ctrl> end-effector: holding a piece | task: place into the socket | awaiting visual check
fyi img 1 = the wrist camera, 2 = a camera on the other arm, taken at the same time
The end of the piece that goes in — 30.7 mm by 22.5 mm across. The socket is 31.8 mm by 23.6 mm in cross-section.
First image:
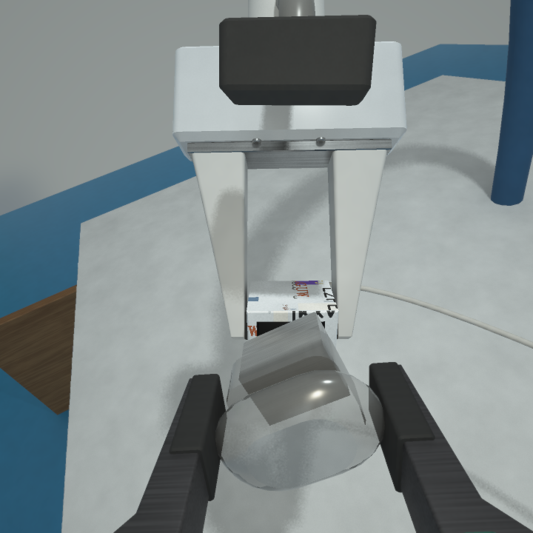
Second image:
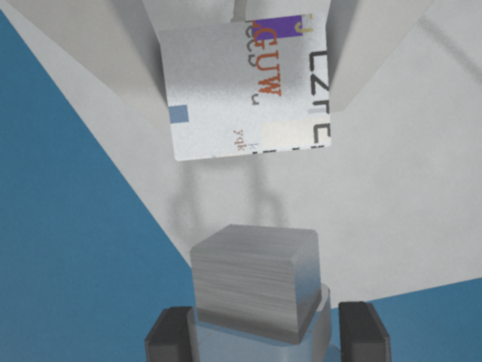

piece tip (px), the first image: (291, 347)
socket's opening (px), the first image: (290, 343)
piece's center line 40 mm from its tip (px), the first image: (298, 429)
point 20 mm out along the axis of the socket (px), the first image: (292, 370)
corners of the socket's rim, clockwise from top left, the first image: (256, 321), (325, 321), (323, 363), (257, 363)
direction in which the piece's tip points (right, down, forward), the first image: [0.02, -0.37, 0.93]
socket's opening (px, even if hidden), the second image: (249, 150)
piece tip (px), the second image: (254, 238)
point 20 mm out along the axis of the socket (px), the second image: (255, 210)
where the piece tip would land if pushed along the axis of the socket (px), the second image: (247, 153)
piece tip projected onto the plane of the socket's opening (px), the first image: (289, 316)
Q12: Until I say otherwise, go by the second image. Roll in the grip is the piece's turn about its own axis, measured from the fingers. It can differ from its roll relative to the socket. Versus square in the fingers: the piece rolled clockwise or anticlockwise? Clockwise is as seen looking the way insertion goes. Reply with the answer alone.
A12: anticlockwise
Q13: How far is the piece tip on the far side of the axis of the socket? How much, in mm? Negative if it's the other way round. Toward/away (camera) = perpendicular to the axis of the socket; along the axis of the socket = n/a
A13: -14.8
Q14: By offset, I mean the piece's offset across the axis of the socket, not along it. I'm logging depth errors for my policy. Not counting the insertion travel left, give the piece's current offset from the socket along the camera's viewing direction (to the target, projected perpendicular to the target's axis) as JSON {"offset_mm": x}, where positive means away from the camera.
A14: {"offset_mm": -14.8}
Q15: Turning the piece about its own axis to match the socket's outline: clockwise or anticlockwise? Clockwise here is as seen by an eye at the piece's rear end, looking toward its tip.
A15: clockwise
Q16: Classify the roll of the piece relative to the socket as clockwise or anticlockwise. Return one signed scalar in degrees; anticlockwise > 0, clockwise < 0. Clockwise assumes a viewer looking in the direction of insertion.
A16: 27
